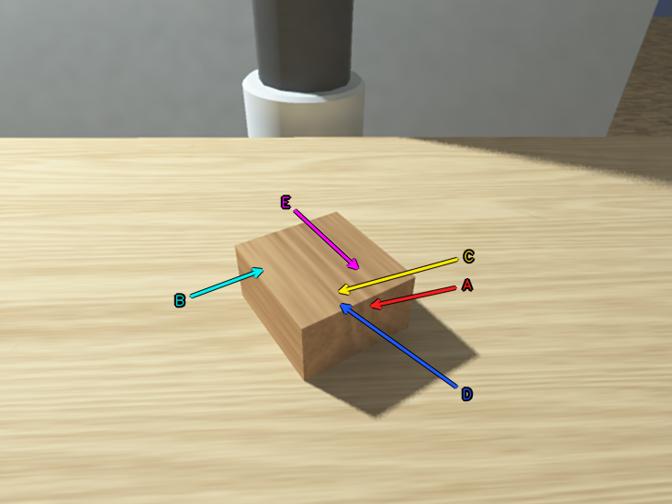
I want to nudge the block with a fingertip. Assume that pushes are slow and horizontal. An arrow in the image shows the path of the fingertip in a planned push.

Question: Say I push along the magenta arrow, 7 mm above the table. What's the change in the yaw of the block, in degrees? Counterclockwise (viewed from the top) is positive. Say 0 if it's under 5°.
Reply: -28
